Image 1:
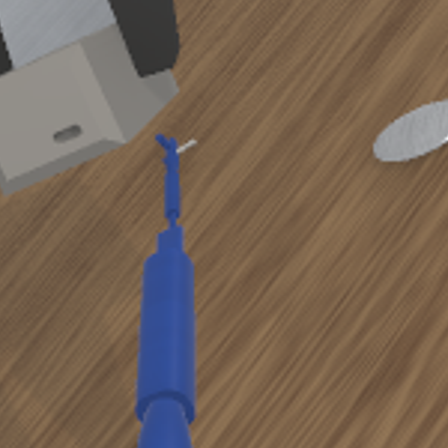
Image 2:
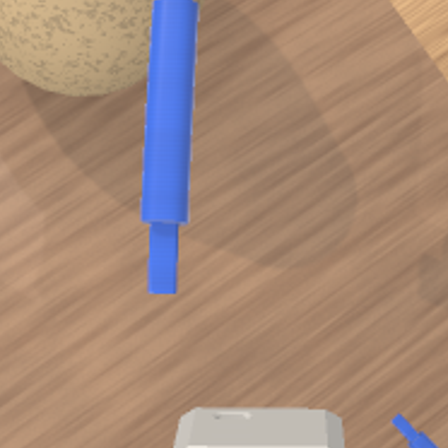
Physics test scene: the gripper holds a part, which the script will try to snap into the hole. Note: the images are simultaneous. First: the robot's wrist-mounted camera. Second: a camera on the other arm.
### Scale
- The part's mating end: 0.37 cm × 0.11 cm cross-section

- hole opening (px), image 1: [66, 134]
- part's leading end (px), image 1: [170, 231]
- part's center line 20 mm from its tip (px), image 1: [167, 318]
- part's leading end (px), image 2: [162, 293]
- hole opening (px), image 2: [233, 416]
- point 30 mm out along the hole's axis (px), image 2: [231, 160]
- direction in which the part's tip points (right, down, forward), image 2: [-0.01, 0.99, -0.14]
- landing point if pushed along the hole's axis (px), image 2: [164, 367]
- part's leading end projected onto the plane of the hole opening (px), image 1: [180, 214]

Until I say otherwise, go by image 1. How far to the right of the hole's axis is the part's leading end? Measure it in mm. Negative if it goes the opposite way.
15.6

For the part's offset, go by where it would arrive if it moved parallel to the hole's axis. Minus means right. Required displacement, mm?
15.6 mm

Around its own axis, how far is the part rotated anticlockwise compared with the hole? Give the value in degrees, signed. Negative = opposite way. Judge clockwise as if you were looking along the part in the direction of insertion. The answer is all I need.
0

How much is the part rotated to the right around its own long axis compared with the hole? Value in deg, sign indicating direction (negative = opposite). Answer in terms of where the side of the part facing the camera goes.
0

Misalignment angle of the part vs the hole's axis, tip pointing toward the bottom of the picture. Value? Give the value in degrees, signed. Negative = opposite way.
-17

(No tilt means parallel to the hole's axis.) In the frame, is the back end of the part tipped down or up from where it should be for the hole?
down

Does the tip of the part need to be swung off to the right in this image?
Yes.

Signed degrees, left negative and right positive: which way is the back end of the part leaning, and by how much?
+7°

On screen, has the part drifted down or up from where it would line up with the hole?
Down

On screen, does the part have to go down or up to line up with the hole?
Up

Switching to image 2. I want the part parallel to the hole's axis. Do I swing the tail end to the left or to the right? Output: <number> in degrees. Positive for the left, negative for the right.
2

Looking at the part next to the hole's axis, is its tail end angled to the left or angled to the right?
right
